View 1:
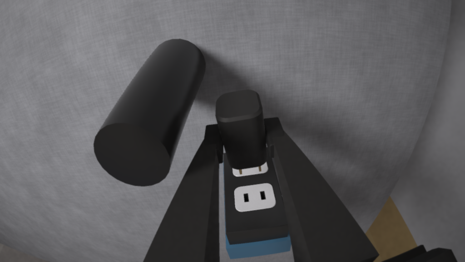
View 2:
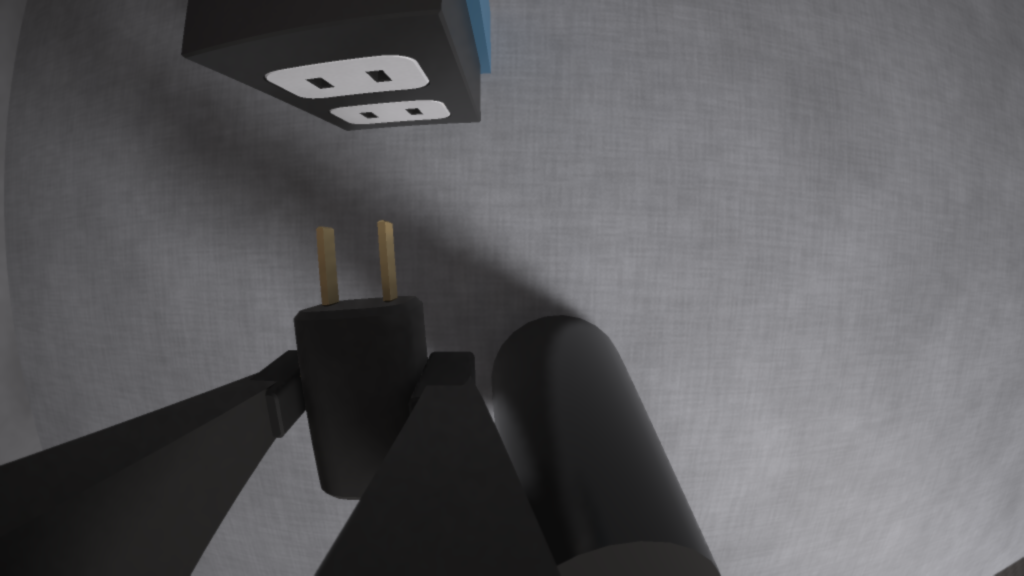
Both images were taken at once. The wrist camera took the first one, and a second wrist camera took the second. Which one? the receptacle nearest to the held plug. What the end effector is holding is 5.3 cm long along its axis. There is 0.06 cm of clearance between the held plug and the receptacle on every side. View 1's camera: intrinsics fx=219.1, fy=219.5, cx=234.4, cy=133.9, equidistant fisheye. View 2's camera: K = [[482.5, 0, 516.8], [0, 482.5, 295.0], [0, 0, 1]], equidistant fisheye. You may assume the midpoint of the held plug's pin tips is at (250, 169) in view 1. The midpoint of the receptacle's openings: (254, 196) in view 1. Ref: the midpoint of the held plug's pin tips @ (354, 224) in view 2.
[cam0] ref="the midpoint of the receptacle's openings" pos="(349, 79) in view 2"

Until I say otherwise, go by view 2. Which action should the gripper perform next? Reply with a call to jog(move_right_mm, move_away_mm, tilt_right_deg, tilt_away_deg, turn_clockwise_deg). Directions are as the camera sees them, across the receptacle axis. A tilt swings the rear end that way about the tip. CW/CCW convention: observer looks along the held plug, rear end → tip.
jog(-0.9, 0.3, -1, 5, -1)
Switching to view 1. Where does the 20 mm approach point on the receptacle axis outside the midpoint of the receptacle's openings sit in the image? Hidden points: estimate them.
(252, 179)
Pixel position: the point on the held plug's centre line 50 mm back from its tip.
(238, 106)
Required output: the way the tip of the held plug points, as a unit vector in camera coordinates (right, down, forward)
[0.17, 0.75, 0.65]
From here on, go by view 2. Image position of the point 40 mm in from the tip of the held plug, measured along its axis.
(374, 419)
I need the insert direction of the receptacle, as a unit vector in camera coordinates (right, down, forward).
[-0.02, -0.99, -0.17]
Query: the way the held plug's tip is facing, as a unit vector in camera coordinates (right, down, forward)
[-0.07, -0.99, -0.09]
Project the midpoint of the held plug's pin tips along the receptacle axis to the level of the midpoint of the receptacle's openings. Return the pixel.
(353, 79)
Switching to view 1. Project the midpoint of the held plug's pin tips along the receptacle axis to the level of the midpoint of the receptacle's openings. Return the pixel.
(253, 196)
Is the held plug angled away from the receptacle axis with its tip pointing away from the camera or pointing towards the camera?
Away
